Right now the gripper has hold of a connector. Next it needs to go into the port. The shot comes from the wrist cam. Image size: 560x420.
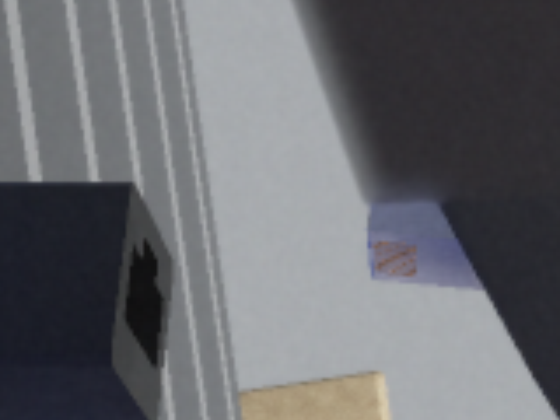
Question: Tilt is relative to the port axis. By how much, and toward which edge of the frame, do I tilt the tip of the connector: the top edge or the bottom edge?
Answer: 5.3° toward the bottom edge
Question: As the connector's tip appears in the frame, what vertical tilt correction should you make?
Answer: Tip tilted down
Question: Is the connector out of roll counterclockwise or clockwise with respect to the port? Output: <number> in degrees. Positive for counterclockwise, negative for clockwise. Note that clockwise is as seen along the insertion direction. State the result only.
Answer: 4.2
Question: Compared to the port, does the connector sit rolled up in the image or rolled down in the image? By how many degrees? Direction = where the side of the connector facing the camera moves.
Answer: 4.2° down
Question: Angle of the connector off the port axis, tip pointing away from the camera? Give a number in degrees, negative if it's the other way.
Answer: -2.2
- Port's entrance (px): [144, 308]
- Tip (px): [372, 219]
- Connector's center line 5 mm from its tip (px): [432, 225]
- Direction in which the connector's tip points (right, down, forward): [-0.99, -0.09, -0.06]
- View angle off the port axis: 76.3°
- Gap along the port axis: 19.5 mm
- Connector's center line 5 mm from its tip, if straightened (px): [432, 219]
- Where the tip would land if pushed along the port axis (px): [139, 219]
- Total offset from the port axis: 7.8 mm
